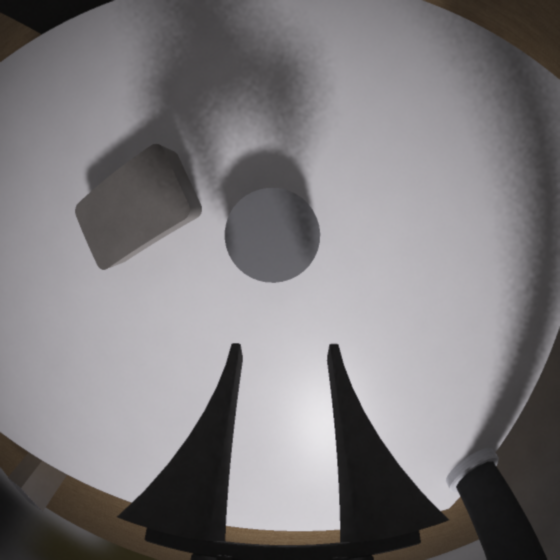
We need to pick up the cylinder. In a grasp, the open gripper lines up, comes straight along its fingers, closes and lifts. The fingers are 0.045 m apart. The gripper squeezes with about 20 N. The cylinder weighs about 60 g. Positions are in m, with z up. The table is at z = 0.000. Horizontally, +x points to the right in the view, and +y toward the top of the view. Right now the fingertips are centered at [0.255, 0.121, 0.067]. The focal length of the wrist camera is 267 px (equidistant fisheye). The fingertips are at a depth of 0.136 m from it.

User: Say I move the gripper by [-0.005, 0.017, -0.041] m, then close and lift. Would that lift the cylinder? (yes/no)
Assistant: no
